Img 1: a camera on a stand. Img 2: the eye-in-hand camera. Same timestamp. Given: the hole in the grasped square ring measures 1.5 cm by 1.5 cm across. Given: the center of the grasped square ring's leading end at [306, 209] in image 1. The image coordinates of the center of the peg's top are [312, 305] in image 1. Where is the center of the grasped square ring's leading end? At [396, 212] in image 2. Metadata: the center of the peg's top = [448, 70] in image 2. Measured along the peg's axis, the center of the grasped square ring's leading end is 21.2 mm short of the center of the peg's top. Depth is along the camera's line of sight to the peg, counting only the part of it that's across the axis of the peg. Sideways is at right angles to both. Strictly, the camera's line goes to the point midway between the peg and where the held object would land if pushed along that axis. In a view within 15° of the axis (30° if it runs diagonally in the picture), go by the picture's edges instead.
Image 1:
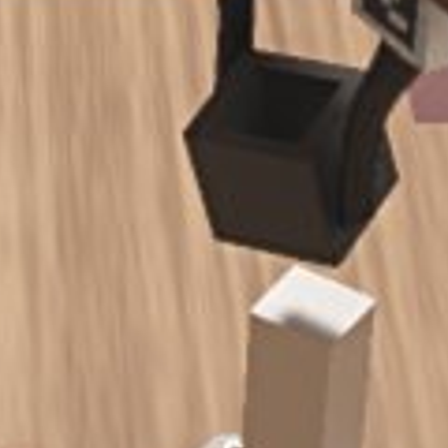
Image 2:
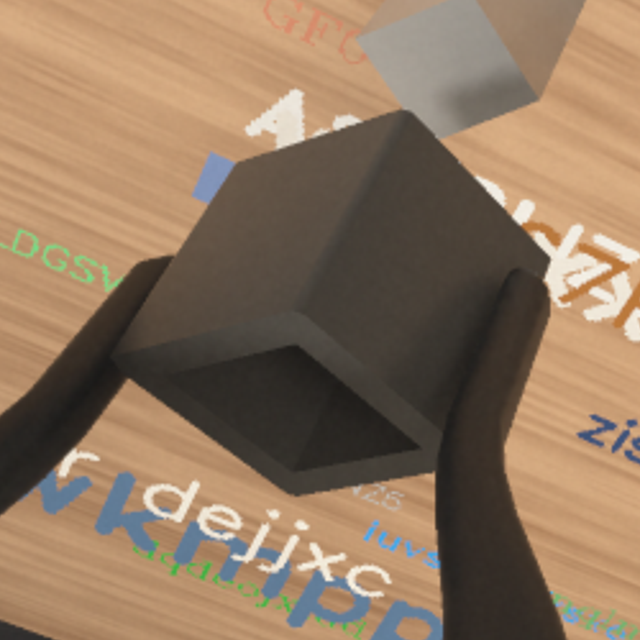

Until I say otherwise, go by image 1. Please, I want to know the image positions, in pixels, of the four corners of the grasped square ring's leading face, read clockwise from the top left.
[275, 151], [402, 177], [338, 270], [210, 240]

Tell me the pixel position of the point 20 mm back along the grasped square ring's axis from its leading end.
[278, 111]

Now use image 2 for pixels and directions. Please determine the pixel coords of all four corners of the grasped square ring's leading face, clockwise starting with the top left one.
[230, 162], [408, 104], [556, 260], [385, 302]

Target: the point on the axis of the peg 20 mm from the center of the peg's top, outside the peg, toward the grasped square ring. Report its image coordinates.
[384, 174]

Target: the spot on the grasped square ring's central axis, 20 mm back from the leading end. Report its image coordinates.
[302, 396]

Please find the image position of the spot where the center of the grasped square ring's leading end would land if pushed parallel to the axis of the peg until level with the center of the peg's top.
[461, 97]

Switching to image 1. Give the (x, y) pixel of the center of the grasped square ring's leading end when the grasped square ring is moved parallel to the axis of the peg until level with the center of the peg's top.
[298, 315]

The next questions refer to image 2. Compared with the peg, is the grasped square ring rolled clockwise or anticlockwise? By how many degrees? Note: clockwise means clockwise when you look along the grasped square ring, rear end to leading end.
Anticlockwise, 2°

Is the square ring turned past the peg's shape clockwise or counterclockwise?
counterclockwise

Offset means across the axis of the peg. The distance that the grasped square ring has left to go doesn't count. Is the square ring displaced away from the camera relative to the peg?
Yes

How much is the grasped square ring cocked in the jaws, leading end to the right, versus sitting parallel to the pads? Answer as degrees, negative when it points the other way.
6

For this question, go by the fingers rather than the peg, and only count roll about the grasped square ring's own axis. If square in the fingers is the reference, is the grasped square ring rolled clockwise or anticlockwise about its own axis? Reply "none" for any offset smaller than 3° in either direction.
Anticlockwise

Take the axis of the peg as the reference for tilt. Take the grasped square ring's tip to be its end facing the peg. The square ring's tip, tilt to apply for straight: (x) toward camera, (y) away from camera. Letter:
y

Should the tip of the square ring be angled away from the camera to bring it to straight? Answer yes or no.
yes

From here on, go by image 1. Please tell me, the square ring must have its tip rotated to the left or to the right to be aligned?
To the left.
